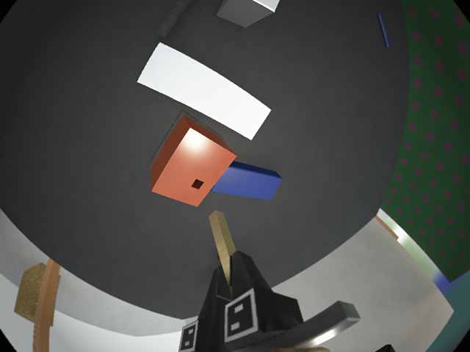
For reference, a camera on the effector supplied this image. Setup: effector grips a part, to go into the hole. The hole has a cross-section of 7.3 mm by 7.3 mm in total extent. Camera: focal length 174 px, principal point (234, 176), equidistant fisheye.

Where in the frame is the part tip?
(215, 214)
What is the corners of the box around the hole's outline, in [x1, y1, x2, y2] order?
[191, 179, 204, 189]
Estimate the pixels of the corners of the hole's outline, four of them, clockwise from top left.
(196, 179), (204, 182), (198, 189), (191, 186)
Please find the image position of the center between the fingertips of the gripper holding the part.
(232, 264)
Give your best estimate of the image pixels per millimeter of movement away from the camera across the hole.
1.0
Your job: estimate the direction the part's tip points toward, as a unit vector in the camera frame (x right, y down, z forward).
[-0.29, -0.66, 0.69]
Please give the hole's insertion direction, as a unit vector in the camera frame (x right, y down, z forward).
[-0.39, -0.55, 0.74]
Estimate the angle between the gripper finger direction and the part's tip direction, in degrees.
29°
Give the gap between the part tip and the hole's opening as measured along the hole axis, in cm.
3.0 cm
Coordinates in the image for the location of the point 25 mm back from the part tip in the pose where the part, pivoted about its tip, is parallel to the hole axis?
(230, 245)
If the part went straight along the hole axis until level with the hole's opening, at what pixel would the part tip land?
(203, 186)
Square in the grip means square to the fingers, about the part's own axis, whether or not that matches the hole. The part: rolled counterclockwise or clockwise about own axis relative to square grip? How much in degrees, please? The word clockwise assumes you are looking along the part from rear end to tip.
Hard to tell from this view: somewhere between 21° clockwise and 12° counterclockwise. A closer look or another angle would help.
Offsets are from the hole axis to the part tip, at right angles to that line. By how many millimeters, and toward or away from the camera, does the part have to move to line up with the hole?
4 mm toward the camera.
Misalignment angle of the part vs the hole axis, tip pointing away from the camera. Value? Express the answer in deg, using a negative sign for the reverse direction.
-5
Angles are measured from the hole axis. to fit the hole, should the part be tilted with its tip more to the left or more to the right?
left
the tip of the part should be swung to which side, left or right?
left
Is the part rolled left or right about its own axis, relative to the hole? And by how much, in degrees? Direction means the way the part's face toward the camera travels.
Hard to tell from this view: somewhere between 24° left and 8° right. A closer look or another angle would help.
